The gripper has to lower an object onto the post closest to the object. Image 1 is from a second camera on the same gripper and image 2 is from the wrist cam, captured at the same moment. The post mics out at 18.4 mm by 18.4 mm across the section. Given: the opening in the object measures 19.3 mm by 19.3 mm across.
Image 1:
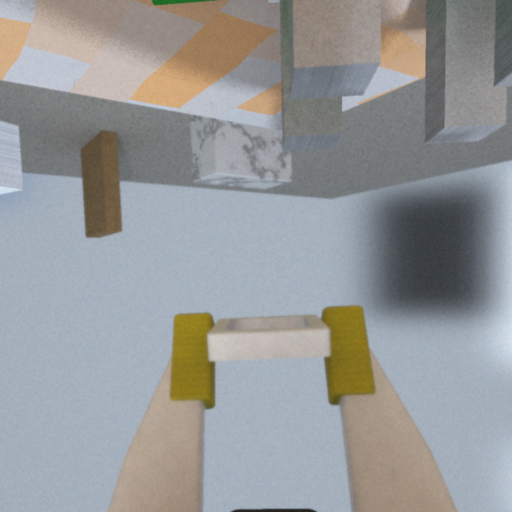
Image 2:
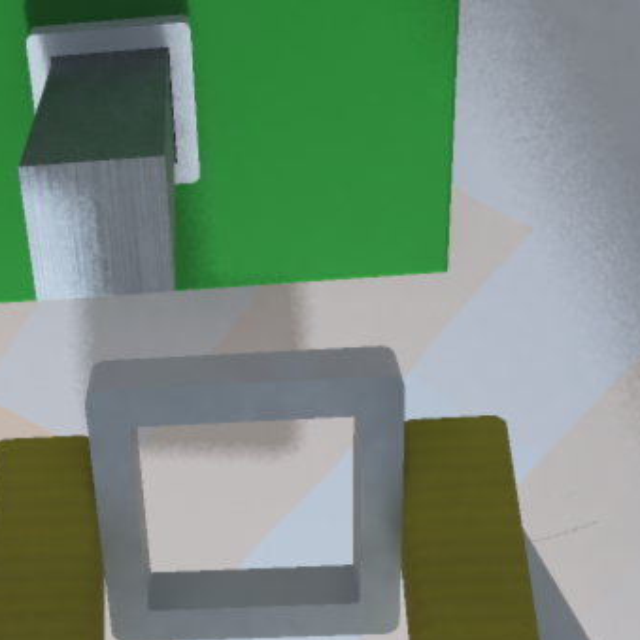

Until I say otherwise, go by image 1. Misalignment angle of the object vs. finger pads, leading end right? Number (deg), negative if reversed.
0.0
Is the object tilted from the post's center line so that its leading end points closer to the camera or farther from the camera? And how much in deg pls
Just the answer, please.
closer, 1.7°
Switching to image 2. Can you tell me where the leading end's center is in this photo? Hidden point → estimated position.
[247, 482]
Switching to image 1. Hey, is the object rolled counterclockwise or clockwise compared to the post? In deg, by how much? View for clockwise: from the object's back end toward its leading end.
clockwise, 0.1°
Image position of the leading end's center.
[267, 322]
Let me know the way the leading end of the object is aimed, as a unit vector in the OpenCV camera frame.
[-0.06, -0.99, -0.12]
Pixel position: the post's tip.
[331, 82]
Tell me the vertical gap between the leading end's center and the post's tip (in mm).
56 mm
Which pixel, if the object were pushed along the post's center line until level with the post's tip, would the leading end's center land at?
[261, 80]
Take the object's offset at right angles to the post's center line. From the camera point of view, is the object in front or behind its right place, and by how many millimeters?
In front, 5 mm
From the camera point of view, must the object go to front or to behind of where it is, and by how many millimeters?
To behind, 5 mm
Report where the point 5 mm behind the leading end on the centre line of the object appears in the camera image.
[268, 343]
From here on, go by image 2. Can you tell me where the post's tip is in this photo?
[98, 230]
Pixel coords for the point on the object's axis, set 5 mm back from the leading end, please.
[248, 511]
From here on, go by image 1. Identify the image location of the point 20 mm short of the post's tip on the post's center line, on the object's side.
[331, 169]
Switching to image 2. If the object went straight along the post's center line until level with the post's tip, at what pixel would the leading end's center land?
[225, 248]
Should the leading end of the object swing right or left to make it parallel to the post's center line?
left
